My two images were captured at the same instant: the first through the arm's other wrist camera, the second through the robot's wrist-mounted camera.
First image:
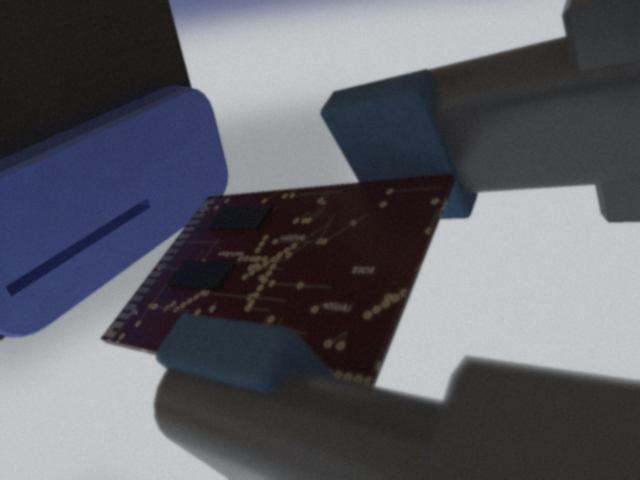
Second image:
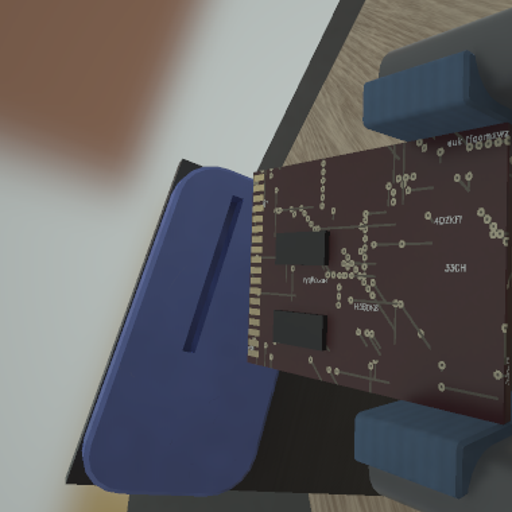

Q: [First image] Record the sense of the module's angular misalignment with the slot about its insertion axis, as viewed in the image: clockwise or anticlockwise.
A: anticlockwise
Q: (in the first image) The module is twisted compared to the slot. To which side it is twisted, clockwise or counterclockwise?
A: Counterclockwise
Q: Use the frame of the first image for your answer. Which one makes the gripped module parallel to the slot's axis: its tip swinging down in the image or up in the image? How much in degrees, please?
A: 9 degrees up
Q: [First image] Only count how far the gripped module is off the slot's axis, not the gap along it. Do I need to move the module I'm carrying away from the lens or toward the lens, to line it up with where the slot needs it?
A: I need to move it away from the lens.
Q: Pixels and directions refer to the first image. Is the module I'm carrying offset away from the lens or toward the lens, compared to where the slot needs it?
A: It's offset toward the lens.
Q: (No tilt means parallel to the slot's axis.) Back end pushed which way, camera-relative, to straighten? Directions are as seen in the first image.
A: Away from the camera.
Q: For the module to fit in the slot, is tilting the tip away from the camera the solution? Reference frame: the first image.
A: No
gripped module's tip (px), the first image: x=161, y=263
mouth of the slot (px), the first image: x=86, y=242
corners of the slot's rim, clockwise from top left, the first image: x=5, y=286, x=147, y=197, x=150, y=206, x=11, y=296
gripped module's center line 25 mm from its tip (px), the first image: x=245, y=266
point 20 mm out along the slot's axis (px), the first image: x=144, y=262
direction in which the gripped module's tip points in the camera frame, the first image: [-0.78, 0.01, 0.62]
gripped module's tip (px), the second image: x=253, y=266
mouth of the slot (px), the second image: x=214, y=271
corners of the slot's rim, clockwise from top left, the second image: x=232, y=195, x=243, y=199, x=194, y=353, x=182, y=351
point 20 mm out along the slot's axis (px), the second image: x=238, y=266
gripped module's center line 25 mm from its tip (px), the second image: x=336, y=268
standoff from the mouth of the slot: 25.7 mm
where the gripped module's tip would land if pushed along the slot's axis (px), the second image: x=220, y=273
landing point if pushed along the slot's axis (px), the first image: x=84, y=236
